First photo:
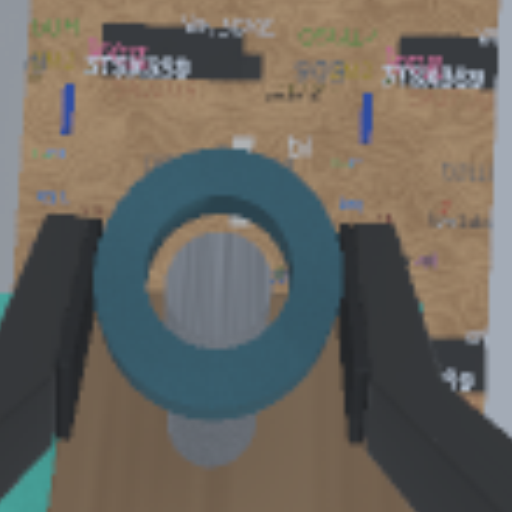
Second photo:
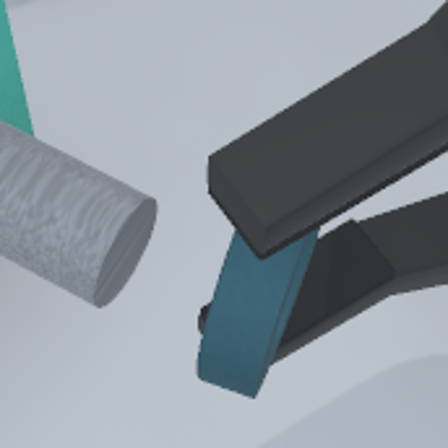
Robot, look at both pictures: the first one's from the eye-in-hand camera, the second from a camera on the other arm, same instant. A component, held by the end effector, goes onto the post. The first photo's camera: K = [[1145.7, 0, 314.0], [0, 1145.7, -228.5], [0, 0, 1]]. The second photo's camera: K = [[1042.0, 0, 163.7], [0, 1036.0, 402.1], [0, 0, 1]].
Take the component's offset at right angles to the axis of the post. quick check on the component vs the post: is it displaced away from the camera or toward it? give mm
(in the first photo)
toward the camera, 5.5 mm
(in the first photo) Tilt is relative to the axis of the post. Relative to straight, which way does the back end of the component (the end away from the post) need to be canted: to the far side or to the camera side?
Far side
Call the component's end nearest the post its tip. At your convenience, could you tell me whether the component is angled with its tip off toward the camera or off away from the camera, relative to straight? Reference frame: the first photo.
Away
